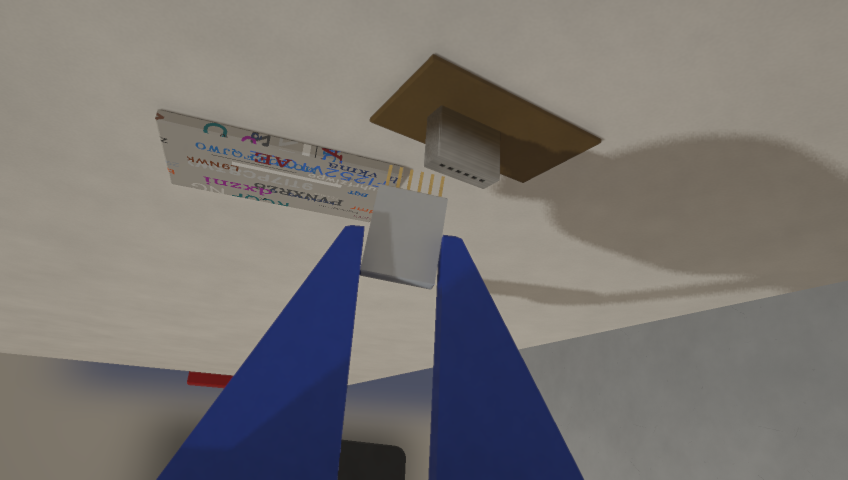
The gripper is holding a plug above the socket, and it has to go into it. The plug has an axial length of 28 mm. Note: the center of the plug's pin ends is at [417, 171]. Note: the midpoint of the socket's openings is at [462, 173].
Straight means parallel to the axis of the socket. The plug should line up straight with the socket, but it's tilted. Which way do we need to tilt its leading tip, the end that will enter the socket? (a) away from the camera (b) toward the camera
b
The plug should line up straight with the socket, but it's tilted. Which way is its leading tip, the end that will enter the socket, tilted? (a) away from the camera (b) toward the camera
a
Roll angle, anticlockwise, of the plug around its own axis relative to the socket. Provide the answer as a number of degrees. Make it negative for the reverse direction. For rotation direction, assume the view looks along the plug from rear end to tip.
25
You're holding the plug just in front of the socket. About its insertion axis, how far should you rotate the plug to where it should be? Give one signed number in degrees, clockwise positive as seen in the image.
+25°
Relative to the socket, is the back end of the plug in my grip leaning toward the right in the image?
No
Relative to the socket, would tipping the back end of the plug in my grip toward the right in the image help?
Yes
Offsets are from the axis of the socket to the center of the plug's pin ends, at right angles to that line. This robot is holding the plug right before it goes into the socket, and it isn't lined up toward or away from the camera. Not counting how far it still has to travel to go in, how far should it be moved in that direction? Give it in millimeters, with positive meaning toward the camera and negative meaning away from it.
-9.0 mm
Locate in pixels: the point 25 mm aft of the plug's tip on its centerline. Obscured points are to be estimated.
[398, 268]
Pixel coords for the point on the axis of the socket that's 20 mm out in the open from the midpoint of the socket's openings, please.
[459, 245]
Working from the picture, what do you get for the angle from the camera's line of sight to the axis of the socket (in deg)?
61°
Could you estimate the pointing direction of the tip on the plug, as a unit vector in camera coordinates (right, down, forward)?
[0.16, -0.90, 0.40]
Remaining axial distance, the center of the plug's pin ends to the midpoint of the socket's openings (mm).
5.1 mm
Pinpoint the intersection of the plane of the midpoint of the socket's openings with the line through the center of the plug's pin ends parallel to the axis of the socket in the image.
[418, 153]
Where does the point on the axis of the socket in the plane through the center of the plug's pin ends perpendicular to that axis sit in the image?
[461, 191]
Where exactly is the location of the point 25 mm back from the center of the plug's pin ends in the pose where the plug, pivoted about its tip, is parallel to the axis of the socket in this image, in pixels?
[409, 271]
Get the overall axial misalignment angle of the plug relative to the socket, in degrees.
6°
